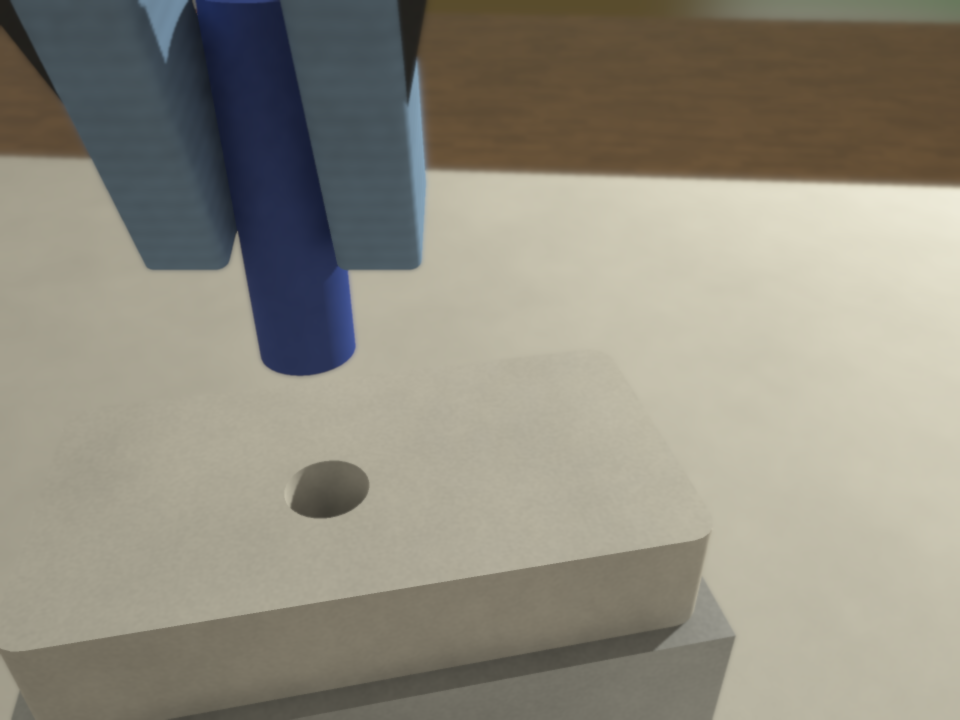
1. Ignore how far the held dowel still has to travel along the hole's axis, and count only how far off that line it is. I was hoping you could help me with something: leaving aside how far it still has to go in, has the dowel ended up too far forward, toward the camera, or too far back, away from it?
forward
